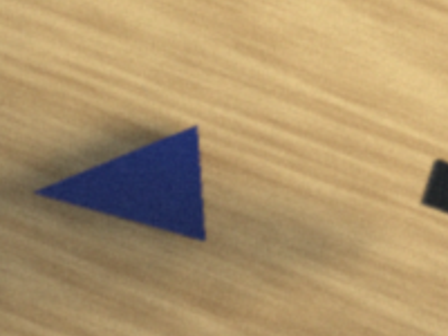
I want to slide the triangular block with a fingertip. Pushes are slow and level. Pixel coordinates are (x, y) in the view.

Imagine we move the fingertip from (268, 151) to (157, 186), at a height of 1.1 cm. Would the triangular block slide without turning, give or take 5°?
Yes.
